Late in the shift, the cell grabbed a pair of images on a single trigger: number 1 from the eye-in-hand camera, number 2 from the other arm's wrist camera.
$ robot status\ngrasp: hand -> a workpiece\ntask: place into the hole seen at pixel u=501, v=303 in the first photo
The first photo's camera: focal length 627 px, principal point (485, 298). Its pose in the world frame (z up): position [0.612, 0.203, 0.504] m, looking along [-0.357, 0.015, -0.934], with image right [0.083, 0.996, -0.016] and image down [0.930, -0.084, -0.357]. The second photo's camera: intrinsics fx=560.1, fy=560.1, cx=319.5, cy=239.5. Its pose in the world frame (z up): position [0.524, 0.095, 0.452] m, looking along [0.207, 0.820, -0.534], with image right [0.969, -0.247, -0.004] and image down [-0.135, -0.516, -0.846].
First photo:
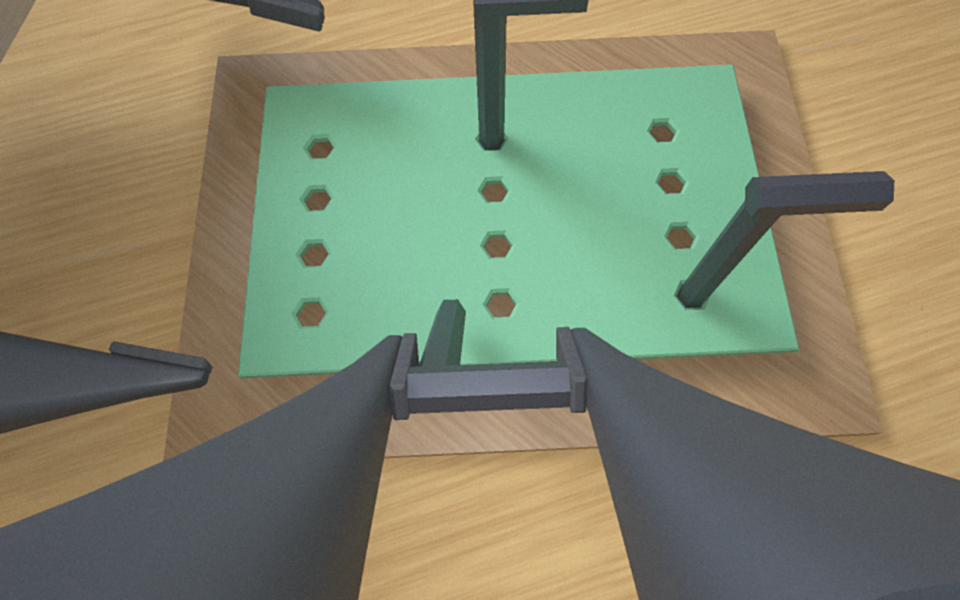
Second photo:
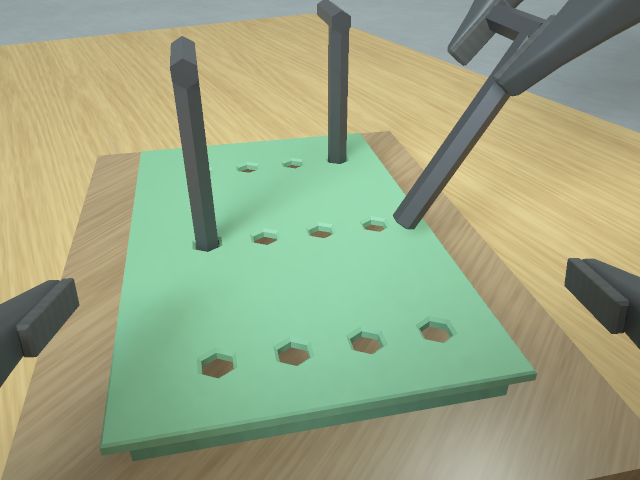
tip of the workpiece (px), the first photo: (451, 311)
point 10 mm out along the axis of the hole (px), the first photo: (501, 285)
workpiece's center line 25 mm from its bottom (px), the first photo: (444, 343)
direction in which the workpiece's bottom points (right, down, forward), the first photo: [-0.01, -0.18, 0.98]
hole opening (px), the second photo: (374, 223)
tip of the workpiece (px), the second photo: (402, 223)
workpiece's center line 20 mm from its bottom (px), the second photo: (454, 150)
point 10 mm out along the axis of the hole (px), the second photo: (376, 187)
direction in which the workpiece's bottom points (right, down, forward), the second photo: [-0.51, 0.78, 0.37]
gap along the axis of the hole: 0.6 cm
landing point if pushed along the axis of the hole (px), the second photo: (400, 243)
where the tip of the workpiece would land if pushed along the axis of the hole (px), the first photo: (453, 320)

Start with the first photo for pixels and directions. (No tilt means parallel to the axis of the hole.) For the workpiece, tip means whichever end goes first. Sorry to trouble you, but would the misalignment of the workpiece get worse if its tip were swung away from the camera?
Yes

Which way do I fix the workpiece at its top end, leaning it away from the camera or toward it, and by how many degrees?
Away from the camera, 31°

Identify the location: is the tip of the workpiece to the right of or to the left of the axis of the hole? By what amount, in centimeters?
1.0 cm left

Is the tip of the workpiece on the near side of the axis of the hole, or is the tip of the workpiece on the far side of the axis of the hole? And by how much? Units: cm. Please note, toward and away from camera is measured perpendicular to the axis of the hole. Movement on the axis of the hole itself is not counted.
0.3 cm to the near side

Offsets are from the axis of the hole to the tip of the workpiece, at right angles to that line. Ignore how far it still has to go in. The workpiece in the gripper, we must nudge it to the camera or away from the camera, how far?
Away from the camera, 3 mm.
